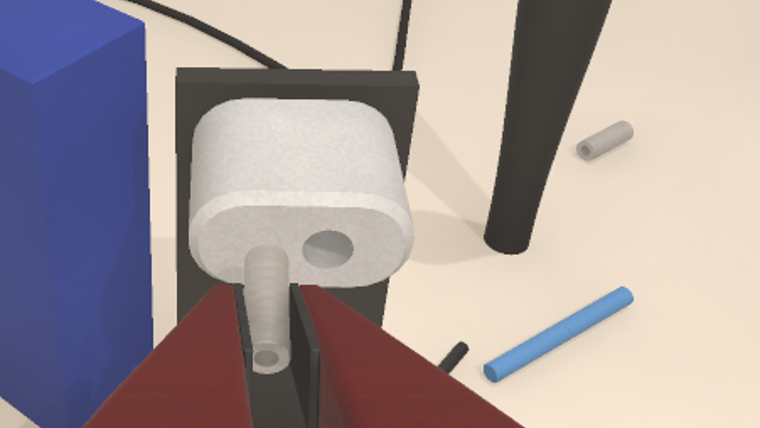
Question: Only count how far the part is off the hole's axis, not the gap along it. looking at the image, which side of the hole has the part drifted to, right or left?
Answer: left
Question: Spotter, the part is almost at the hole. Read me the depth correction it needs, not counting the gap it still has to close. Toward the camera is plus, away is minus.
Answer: -4.8 mm
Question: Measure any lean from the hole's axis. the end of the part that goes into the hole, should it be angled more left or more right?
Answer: left
